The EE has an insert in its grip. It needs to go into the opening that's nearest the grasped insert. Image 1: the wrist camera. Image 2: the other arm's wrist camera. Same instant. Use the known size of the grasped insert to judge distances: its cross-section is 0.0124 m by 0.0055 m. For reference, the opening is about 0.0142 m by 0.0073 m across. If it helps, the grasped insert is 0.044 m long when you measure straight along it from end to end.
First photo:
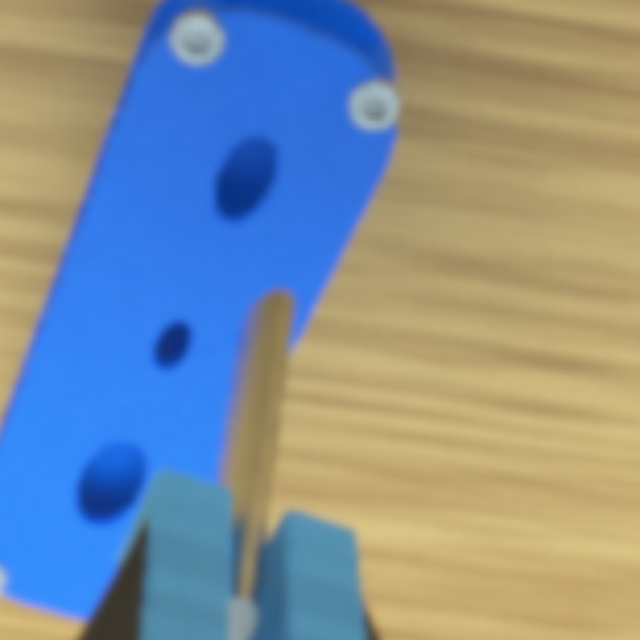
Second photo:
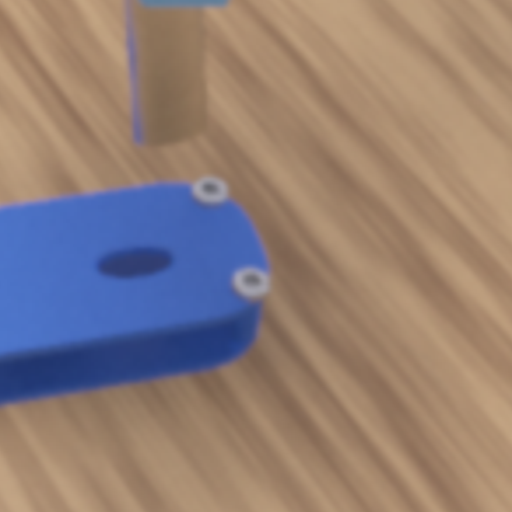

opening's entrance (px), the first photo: (245, 182)
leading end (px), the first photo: (266, 323)
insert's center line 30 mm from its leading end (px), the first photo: (238, 520)
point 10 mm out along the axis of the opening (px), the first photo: (240, 225)
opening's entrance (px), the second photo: (135, 260)
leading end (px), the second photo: (170, 132)
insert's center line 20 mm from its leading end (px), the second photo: (165, 36)
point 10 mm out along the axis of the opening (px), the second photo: (138, 219)
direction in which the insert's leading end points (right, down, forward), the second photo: [0.06, 0.61, 0.79]
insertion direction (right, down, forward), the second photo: [-0.06, 0.63, 0.77]
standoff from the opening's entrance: 32.3 mm
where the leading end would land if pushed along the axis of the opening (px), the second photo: (156, 271)
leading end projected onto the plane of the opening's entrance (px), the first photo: (277, 174)
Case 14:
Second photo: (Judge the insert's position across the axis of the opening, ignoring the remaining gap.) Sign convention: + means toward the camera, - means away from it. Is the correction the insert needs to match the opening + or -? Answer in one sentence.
The correction is -.
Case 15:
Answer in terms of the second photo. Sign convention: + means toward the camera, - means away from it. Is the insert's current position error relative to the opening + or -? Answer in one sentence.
The error is +.
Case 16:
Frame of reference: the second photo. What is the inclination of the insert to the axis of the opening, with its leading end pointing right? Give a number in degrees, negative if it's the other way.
6.6
